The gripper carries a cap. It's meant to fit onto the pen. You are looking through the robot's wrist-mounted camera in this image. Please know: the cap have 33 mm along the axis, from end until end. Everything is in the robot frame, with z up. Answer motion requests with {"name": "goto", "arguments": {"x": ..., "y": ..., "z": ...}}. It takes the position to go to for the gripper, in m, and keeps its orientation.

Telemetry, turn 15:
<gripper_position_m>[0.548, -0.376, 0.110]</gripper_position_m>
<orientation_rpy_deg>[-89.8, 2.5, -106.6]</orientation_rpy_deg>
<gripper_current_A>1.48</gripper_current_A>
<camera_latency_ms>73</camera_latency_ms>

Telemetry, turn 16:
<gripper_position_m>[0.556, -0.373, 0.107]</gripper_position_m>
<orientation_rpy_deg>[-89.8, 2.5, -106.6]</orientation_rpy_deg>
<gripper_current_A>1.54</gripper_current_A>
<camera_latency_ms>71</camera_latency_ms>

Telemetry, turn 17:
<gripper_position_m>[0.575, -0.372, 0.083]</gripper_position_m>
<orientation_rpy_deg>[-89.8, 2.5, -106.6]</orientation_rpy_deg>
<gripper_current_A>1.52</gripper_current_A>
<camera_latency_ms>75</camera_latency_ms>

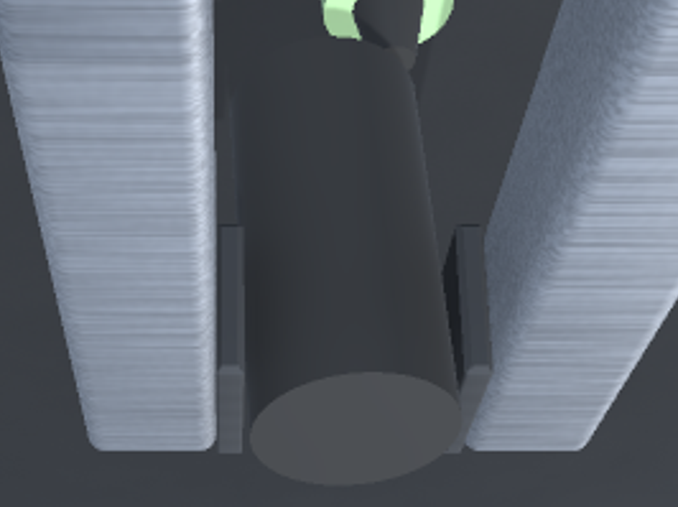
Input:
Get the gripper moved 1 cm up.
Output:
{"name": "goto", "arguments": {"x": 0.575, "y": -0.372, "z": 0.093}}
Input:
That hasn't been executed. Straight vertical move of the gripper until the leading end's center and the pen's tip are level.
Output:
{"name": "goto", "arguments": {"x": 0.575, "y": -0.372, "z": 0.078}}
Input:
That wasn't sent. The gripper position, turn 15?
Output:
[0.548, -0.376, 0.110]
